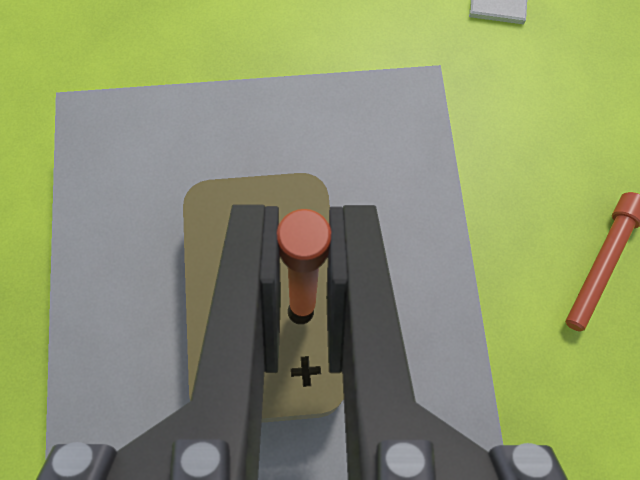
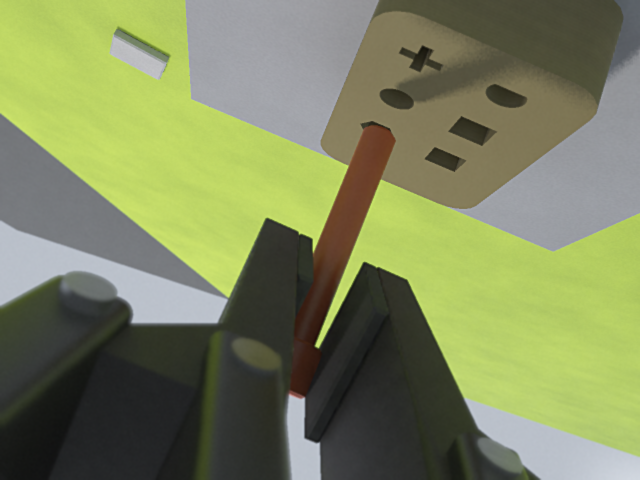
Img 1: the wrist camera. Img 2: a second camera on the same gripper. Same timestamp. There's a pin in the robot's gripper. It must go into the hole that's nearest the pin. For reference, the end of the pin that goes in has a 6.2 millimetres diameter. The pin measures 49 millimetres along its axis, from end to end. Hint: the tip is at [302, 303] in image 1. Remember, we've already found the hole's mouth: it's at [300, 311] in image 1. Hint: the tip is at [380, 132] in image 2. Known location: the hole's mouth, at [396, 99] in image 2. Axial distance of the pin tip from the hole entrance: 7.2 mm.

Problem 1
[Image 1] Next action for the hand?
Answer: It's lined up and straight, so push it straight in.
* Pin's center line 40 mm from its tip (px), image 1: [303, 249]
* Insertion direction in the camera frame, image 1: [-0.01, 0.30, 0.95]
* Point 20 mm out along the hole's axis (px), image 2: [359, 195]
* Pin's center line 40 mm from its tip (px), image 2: [298, 338]
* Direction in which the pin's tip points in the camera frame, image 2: [0.37, -0.90, 0.23]
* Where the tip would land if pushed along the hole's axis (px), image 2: [393, 98]
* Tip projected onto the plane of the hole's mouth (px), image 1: [302, 310]
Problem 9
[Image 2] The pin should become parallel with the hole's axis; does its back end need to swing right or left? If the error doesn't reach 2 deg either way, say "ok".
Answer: ok
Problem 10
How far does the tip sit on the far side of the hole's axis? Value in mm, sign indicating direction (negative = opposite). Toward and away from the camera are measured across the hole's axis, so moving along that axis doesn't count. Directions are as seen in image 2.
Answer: 0.2
